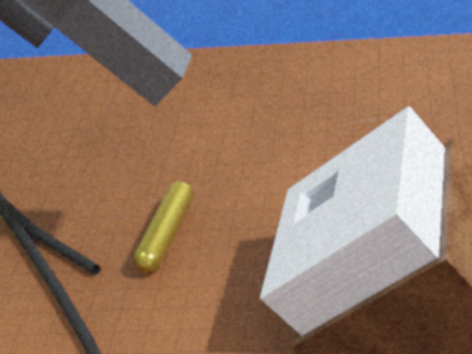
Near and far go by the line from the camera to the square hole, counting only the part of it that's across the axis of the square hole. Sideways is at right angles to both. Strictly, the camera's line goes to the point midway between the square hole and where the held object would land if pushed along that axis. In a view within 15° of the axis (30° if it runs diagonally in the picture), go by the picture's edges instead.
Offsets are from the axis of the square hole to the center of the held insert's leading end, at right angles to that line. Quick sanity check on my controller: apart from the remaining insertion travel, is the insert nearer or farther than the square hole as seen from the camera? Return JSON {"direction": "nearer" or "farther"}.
{"direction": "farther"}
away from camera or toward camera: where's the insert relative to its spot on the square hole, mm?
away from camera, 29 mm
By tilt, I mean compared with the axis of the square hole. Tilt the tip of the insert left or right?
Left
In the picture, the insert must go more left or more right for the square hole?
More right
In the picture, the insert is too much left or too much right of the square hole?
Too much left
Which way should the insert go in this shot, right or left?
It should go right.
